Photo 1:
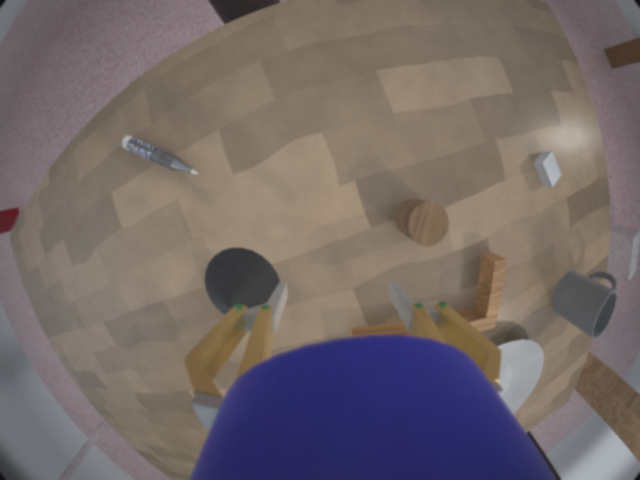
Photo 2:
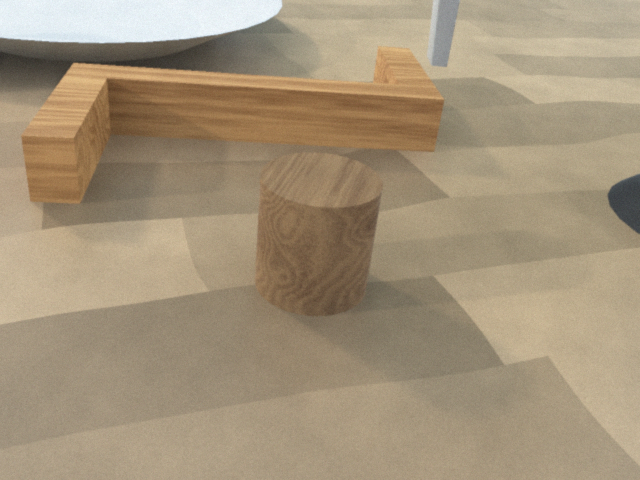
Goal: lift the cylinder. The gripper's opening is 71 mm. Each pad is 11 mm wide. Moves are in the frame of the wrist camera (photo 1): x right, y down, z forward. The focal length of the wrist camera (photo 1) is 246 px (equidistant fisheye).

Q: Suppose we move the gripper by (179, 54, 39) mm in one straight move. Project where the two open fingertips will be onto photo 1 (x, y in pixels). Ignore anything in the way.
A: (474, 326) and (520, 317)

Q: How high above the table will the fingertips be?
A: 33 mm

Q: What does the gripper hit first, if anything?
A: Nothing

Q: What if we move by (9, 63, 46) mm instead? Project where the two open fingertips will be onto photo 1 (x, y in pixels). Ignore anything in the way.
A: (304, 345) and (380, 344)

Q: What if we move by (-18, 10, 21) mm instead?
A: (268, 296) and (359, 297)

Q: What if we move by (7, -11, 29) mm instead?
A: (300, 268) and (387, 268)

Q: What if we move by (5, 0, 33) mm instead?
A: (298, 281) and (383, 281)

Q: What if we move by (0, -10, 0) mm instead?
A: (287, 274) and (389, 274)

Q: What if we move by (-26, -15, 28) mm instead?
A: (260, 263) and (348, 264)

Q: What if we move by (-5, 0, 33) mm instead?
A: (286, 281) and (372, 281)

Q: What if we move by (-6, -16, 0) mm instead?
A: (278, 266) and (381, 266)
